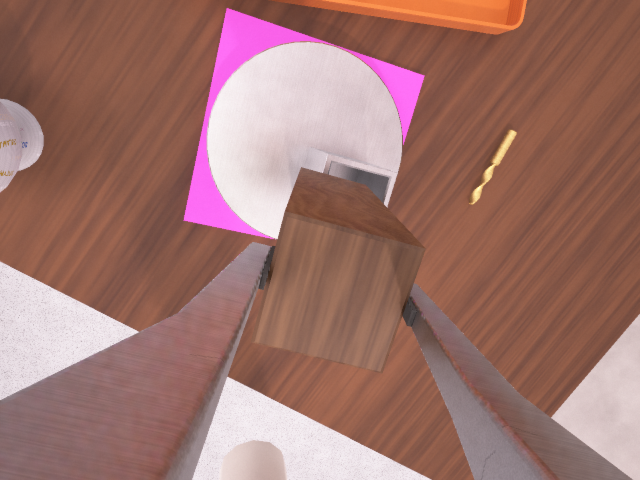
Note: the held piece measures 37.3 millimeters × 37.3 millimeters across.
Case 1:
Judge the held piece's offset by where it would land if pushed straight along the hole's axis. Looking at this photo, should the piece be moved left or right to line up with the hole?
It should be moved right.

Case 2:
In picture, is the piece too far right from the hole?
No

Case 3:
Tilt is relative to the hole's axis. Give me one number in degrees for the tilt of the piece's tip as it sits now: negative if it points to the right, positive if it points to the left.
-10°

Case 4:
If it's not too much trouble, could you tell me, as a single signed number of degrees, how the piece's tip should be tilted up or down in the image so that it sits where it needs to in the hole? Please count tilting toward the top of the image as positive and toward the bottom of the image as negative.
+2°

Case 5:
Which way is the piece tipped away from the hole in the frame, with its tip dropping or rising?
dropping
